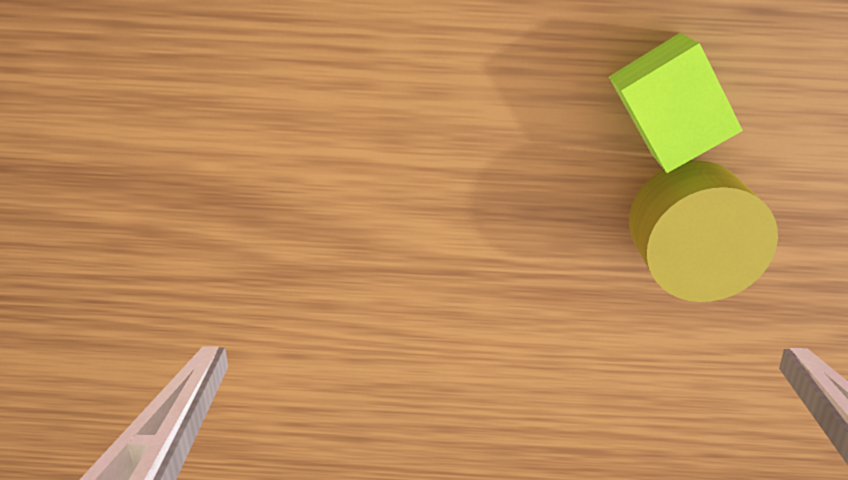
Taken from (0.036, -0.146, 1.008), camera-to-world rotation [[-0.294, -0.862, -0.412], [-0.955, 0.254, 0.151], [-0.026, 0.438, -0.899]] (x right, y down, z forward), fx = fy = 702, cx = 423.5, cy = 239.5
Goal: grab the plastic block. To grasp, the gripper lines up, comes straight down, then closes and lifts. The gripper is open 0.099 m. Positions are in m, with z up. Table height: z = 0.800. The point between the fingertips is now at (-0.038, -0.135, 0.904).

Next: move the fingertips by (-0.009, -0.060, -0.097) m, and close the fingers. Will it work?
No

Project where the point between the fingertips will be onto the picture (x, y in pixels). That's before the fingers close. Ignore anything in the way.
(681, 141)
